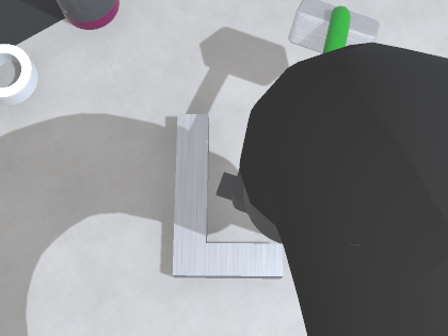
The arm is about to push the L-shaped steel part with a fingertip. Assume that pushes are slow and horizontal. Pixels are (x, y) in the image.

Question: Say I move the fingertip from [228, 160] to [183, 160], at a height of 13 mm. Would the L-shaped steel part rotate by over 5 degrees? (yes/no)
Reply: yes
